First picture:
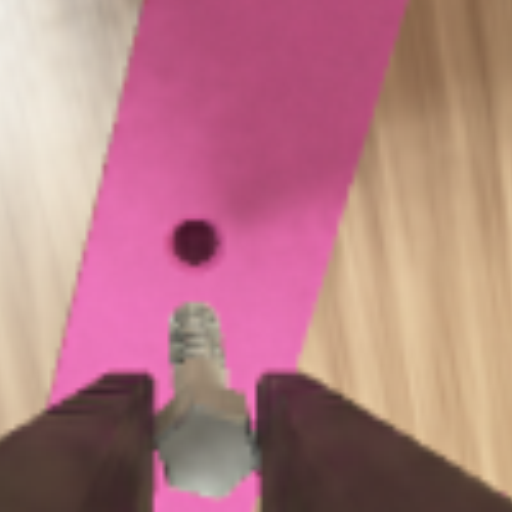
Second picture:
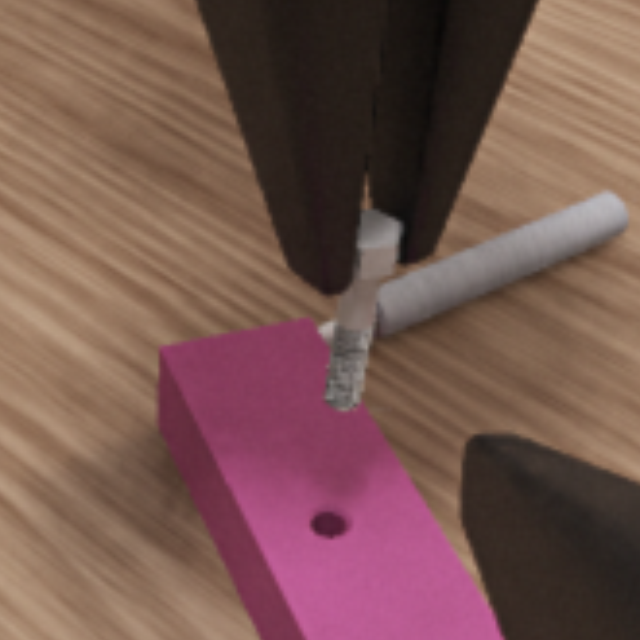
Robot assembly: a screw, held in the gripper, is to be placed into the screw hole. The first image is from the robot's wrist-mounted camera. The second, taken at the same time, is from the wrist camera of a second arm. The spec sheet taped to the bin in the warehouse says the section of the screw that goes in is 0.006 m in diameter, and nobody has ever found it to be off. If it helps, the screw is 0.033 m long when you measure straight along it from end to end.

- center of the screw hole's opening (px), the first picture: (194, 244)
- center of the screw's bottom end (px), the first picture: (193, 324)
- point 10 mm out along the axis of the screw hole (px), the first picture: (194, 272)
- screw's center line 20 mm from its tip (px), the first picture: (201, 398)
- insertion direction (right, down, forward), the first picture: [0.00, -0.42, 0.91]
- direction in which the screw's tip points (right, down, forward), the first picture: [-0.05, -0.42, 0.91]
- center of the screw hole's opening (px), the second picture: (329, 521)
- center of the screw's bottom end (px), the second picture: (341, 399)
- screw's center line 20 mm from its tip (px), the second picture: (357, 297)
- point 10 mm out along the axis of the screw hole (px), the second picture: (333, 478)
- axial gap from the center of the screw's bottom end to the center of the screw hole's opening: 27.2 mm
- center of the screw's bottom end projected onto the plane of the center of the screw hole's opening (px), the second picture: (328, 521)
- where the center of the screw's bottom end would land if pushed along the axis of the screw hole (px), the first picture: (194, 243)
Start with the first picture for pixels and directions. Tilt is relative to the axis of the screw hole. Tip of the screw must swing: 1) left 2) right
2
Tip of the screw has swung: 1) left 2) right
1
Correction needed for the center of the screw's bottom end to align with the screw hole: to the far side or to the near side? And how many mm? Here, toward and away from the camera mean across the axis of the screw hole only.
0.1 mm to the far side
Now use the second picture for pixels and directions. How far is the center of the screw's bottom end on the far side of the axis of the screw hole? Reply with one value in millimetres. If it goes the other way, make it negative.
0.1
